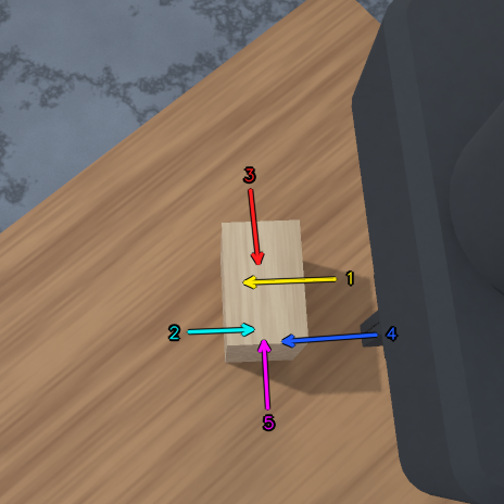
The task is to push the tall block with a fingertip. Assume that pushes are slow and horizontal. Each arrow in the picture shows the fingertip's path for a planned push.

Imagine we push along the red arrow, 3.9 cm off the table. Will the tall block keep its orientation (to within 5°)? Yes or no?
Yes
